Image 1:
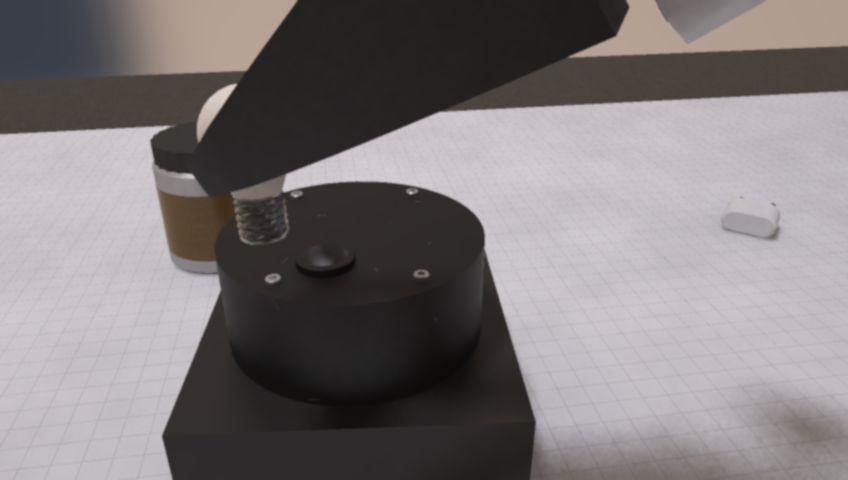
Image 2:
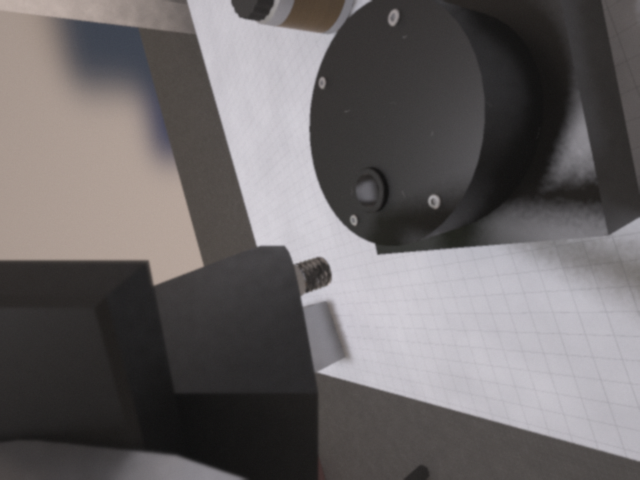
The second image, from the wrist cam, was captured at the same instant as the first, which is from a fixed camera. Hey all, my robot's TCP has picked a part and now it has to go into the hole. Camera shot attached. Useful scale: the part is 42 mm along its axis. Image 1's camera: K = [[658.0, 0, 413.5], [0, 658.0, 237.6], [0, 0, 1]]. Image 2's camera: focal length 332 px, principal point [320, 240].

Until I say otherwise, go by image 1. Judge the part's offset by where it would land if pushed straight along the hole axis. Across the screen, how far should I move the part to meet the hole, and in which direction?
17.5 mm to the right
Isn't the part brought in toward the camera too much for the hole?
Yes
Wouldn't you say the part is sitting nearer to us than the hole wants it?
Yes
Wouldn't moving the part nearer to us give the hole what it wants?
No
